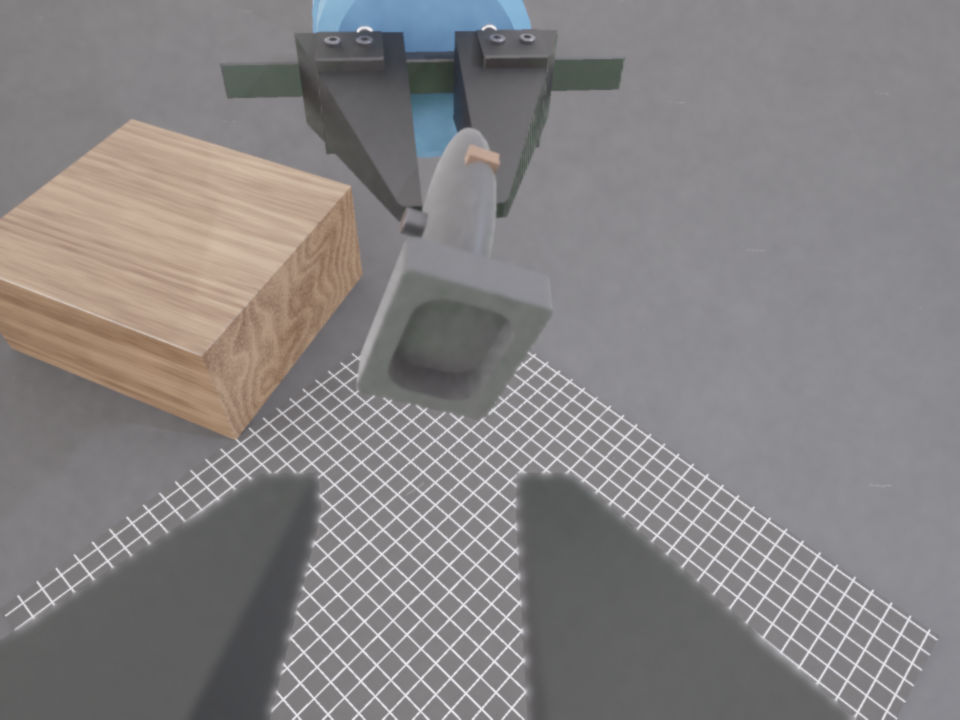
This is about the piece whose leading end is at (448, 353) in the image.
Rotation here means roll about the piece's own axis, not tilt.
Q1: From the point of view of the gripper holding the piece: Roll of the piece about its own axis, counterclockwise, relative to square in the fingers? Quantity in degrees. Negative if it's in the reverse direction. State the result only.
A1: 18
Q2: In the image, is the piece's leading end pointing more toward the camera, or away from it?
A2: toward
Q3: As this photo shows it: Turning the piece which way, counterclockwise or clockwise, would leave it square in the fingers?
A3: counterclockwise
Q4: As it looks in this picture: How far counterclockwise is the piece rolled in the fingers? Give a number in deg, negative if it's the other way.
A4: -18
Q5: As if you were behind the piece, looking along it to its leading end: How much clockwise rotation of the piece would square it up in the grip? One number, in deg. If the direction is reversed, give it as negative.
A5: 18
